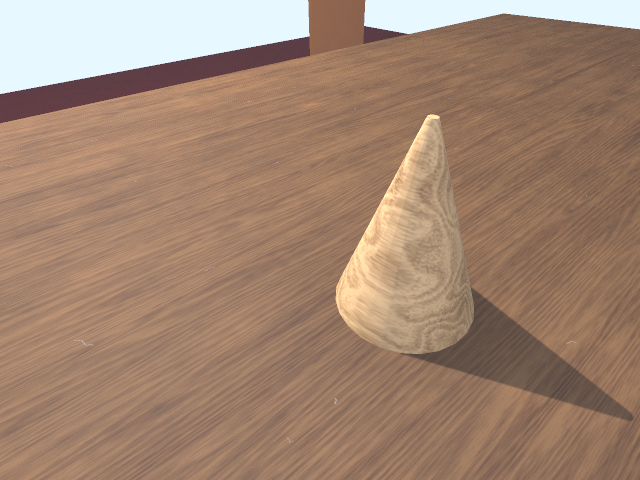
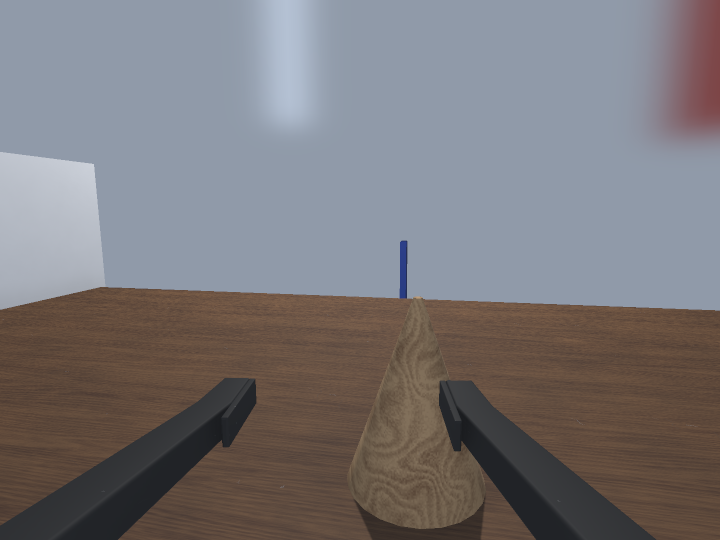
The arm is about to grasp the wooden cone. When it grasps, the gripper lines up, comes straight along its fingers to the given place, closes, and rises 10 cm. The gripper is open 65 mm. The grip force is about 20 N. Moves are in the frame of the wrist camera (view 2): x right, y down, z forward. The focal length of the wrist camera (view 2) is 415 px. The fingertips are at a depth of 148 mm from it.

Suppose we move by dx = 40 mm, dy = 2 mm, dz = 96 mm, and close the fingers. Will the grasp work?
Yes.

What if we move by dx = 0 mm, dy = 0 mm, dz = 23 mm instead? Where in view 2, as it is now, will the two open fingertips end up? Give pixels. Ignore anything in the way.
(270, 374) and (428, 376)

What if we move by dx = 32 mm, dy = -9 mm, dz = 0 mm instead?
(346, 365) and (530, 367)

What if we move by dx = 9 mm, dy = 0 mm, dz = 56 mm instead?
(303, 357) and (436, 358)

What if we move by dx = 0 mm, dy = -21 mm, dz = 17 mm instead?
(266, 326) and (430, 327)
